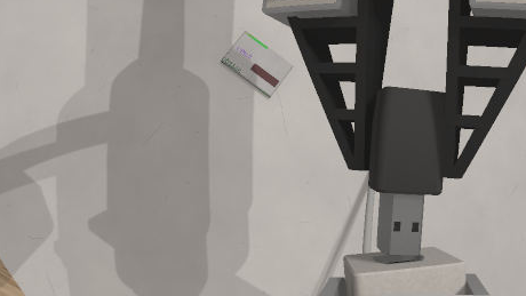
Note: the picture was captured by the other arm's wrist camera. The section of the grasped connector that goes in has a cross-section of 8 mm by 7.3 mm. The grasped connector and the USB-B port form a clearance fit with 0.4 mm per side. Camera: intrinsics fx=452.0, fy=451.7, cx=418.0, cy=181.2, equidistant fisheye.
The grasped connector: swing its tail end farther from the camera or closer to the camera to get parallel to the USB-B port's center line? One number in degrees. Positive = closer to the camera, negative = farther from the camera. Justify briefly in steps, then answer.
If it were straight, the grasped connector would be seen about 80° from end-on
It's seen about 77° from end-on
Its tail end leans 80 - 77 = 3° closer to the camera, so its tip points farther from the camera
=> -3

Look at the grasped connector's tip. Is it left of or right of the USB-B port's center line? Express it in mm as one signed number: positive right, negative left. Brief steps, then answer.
Tip at (399, 251), USB-B port at (399, 258)
Gap along the axis ≈ 1.6 mm
Pushed straight in, it lands at (400, 260)
Its miss has a component of 0.4 px right
Scale that way ≈ 5.03 px/mm
Offset = 0.4 / 5.03 = 0.1 mm
=> +0.1

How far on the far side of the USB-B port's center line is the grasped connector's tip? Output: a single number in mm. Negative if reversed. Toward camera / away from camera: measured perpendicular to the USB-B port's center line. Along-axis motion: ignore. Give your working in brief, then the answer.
Tip at (399, 251), USB-B port at (399, 258)
Gap along the axis ≈ 1.6 mm
Pushed straight in, it lands at (400, 260)
Its miss has a component of 1.5 px closer to the camera
Scale that way ≈ 0.97 px/mm
Offset = 1.5 / 0.97 = 1.5 mm
=> -1.5

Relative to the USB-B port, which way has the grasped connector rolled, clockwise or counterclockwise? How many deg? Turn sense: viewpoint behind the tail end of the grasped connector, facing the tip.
1° counterclockwise
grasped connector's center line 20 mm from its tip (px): (406, 149)
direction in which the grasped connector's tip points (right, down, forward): [-0.07, 1.00, 0.07]
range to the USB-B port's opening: 9.1 cm
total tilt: 8°
